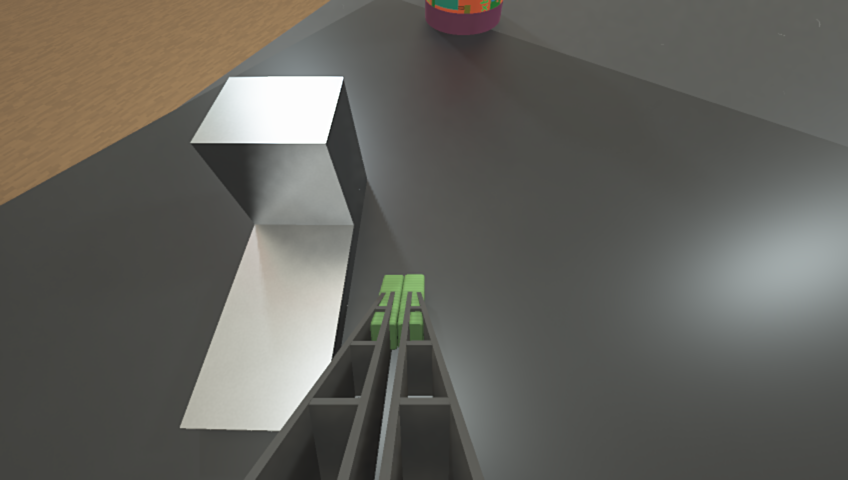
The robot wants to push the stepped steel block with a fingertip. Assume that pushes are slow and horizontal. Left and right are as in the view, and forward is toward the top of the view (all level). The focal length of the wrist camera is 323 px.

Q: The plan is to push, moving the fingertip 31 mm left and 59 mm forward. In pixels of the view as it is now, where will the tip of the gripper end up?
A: (348, 179)

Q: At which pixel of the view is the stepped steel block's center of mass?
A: (296, 204)

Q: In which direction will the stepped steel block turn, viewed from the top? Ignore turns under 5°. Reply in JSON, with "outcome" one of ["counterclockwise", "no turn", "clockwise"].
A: {"outcome": "counterclockwise"}
